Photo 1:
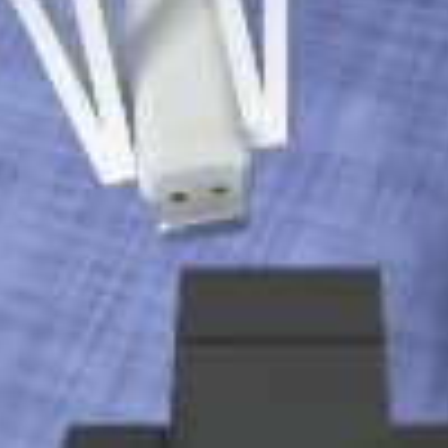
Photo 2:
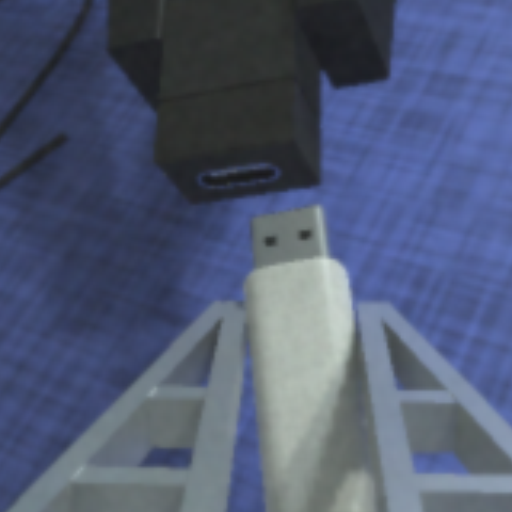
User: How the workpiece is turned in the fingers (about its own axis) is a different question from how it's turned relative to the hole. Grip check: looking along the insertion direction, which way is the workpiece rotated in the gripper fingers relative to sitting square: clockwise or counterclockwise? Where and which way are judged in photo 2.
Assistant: Counterclockwise
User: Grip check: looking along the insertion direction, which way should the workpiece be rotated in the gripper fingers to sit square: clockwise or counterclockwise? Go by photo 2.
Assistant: Clockwise
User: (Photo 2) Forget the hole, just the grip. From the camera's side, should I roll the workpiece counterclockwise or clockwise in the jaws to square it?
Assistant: clockwise
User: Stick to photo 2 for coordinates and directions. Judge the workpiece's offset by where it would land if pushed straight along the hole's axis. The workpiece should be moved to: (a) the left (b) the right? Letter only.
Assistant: a
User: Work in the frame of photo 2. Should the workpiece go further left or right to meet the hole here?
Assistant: left
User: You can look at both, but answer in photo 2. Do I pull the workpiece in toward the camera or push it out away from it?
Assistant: Push it out away from the camera, 4.1 mm.
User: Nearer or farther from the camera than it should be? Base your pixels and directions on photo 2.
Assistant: nearer
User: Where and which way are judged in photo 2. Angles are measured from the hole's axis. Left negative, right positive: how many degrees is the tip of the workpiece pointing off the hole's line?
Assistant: -7°
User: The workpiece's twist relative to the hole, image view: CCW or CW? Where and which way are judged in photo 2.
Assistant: CW
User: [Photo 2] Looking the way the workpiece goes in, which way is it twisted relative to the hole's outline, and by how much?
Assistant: Clockwise, 7°
